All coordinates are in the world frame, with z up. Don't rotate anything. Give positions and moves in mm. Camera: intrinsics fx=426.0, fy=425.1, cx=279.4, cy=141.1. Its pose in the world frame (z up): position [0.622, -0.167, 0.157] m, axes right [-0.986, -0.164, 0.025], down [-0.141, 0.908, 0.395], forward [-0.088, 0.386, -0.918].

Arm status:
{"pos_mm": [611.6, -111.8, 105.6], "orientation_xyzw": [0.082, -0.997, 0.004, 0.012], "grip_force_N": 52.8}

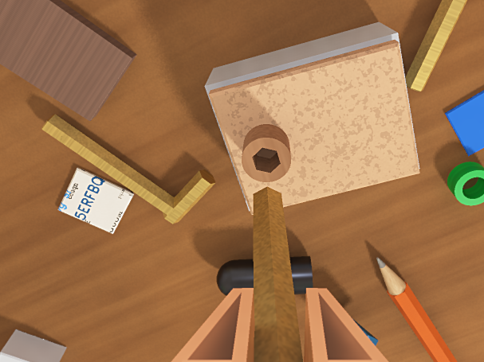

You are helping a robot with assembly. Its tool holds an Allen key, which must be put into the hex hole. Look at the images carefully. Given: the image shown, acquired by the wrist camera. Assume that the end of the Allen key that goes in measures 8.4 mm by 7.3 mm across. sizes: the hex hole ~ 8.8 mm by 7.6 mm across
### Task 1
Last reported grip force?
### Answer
52.8 N

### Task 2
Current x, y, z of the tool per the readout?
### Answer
[611.6, -111.8, 105.6]
